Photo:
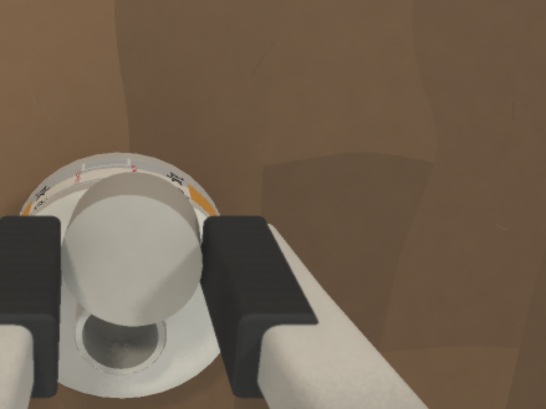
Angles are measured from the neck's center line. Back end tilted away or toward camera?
toward
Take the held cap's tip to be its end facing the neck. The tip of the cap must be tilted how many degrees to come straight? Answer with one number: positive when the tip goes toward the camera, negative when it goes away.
+3°
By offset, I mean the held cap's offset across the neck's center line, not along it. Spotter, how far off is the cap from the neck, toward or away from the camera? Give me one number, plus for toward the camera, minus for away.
+21.5 mm
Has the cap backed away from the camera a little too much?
No
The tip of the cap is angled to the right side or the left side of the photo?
It is angled to the right side.
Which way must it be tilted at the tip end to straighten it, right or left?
left
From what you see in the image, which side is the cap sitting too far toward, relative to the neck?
The right
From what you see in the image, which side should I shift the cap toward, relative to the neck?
The left
